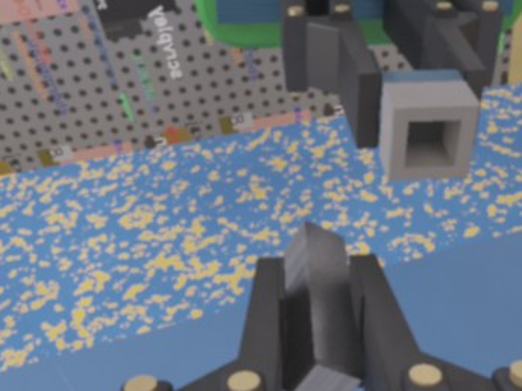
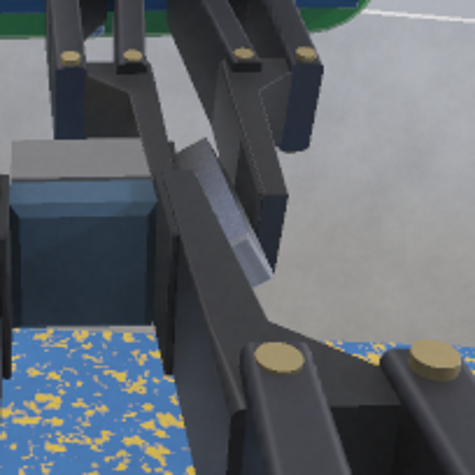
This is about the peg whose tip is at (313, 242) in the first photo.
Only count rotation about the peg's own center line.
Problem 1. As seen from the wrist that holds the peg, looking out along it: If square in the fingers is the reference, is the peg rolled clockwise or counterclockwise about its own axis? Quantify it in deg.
30° clockwise

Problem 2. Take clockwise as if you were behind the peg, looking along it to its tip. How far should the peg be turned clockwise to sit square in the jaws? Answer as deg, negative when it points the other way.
-30

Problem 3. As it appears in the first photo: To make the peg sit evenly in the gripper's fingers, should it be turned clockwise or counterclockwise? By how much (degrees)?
30° counterclockwise
